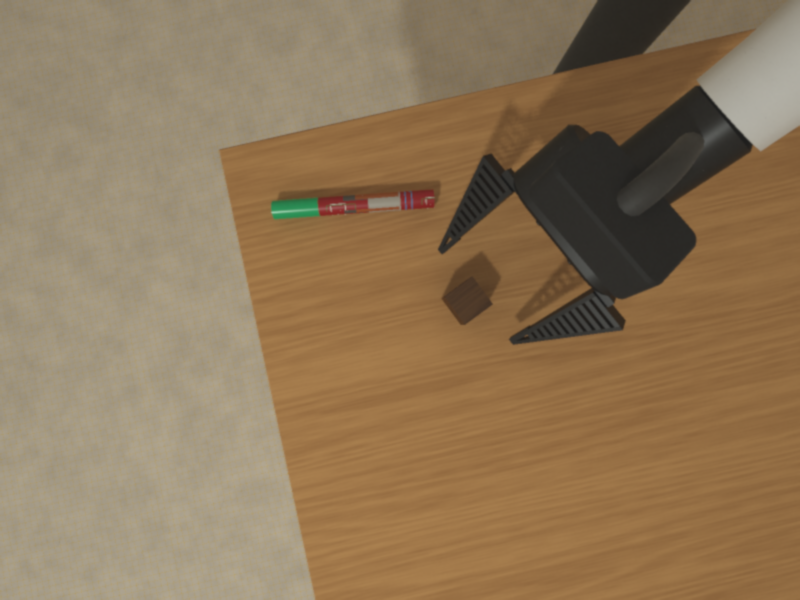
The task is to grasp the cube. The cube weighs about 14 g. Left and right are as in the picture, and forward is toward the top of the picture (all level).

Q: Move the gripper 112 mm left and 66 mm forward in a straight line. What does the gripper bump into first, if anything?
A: The cube
